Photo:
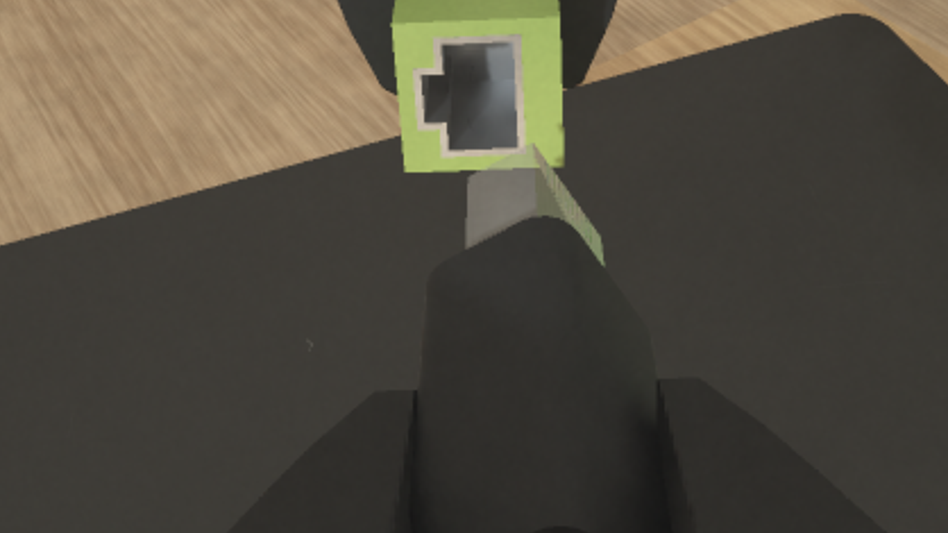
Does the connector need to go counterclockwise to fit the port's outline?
No
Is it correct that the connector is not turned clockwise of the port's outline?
Yes
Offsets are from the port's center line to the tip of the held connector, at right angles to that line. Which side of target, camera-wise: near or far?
Far.
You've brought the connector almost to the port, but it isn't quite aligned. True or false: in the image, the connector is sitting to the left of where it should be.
False
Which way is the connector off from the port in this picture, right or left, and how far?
Right, 5.0 mm
